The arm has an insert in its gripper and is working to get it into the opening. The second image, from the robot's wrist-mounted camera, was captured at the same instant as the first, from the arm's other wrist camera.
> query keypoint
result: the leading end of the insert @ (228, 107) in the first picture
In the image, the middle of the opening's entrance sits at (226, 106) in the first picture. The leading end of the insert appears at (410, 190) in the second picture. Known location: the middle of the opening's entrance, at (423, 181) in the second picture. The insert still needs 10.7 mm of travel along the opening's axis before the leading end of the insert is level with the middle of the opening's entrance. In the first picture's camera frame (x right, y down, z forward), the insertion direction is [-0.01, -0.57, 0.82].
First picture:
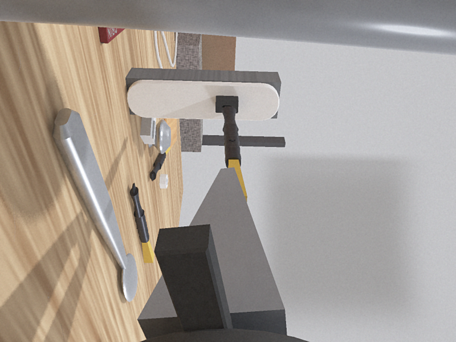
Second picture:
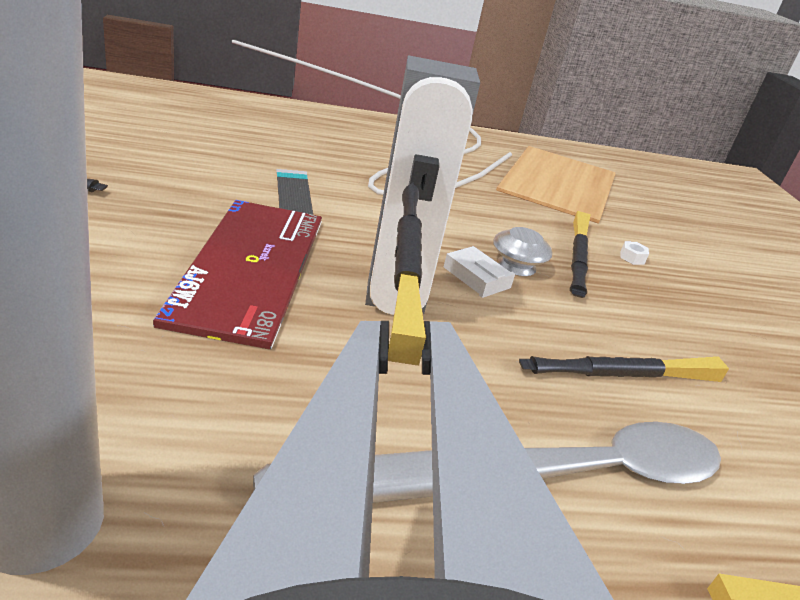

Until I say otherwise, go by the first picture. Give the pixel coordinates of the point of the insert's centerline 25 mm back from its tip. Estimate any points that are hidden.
(230, 126)
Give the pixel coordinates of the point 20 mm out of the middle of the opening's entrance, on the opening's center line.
(227, 121)
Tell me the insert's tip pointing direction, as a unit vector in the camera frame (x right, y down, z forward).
[-0.03, -0.56, 0.83]
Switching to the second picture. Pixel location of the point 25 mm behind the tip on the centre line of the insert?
(409, 221)
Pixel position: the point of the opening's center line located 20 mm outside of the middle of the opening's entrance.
(423, 206)
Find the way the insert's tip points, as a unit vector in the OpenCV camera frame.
[0.03, -0.53, 0.85]
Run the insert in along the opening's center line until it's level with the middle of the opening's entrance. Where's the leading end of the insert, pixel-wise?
(410, 177)
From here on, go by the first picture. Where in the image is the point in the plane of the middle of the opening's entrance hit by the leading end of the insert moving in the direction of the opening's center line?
(228, 99)
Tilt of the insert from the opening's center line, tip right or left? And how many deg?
Left, 2 degrees
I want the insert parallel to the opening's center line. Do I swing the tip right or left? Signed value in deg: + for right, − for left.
2
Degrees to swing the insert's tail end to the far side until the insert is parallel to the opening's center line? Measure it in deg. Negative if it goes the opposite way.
1
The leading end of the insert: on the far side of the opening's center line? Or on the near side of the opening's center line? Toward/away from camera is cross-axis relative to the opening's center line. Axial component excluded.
Near side
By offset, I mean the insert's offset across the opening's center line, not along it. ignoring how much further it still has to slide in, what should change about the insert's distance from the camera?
make it farther
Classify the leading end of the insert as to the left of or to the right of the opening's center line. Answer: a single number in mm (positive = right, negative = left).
1.0
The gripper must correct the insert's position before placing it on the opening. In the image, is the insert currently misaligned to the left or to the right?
To the right
